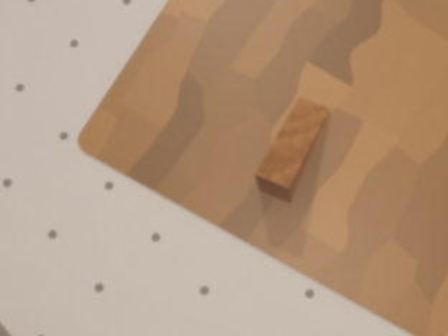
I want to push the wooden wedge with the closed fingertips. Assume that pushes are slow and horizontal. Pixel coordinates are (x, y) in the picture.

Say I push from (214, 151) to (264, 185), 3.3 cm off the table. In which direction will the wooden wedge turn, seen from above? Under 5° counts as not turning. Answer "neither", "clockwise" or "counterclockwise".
counterclockwise

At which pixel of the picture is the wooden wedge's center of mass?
(288, 157)

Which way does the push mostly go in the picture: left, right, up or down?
right
